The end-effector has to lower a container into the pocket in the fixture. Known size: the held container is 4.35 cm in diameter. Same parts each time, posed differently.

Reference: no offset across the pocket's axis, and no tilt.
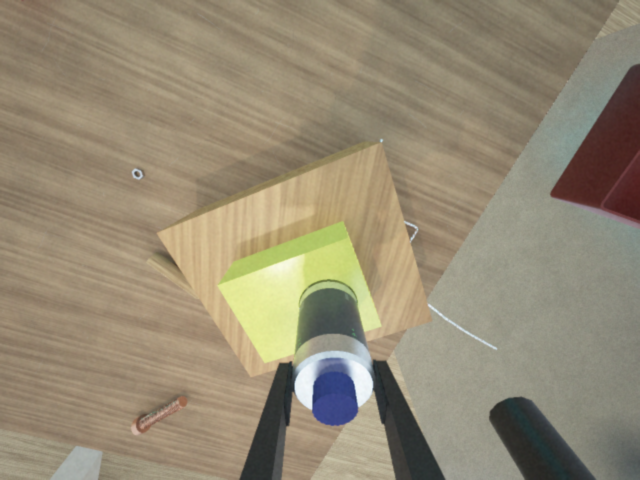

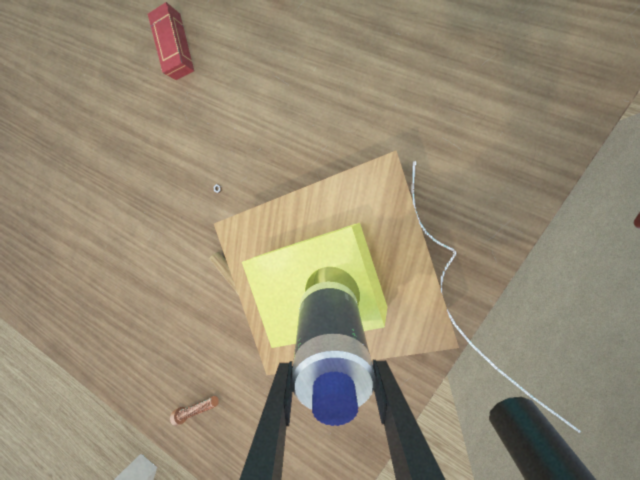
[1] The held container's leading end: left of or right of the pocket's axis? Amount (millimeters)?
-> 0.0 mm
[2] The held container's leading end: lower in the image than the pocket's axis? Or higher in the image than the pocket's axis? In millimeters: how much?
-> lower, 5.3 mm
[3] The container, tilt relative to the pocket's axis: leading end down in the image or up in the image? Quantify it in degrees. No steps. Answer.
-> up, 13 degrees

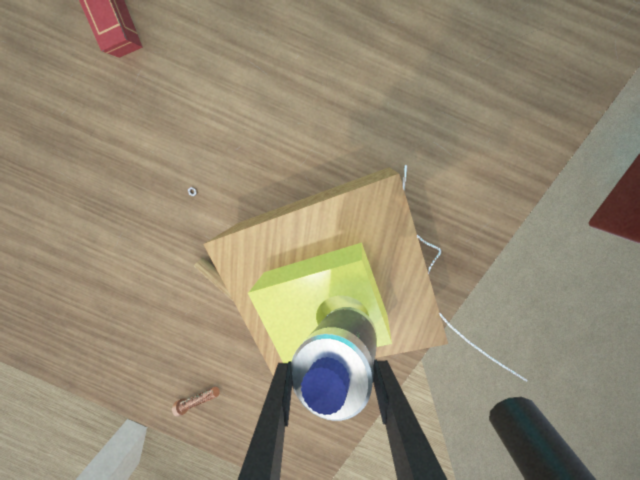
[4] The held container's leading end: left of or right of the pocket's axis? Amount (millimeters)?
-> right, 5.9 mm
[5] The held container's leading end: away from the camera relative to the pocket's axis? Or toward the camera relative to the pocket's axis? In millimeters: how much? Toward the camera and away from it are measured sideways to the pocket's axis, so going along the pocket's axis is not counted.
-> toward, 0.3 mm
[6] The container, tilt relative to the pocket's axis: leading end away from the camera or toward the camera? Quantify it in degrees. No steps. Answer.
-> away, 21 degrees

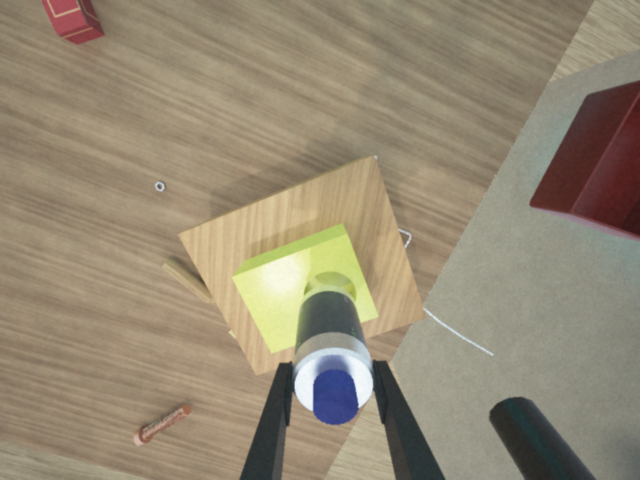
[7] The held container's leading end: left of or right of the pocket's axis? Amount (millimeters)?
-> left, 2.9 mm
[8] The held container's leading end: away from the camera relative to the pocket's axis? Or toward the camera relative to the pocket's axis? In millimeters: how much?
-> toward, 0.7 mm
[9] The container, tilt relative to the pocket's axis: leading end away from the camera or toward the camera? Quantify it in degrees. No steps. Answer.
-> toward, 2 degrees

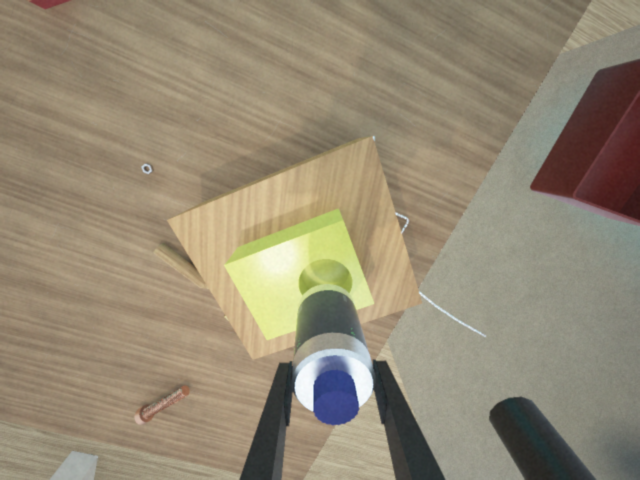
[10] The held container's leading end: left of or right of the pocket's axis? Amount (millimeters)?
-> left, 0.8 mm
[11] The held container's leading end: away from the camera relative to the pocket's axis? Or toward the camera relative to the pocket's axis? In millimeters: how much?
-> away, 8.5 mm
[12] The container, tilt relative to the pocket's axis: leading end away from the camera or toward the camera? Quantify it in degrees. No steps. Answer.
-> away, 1 degree
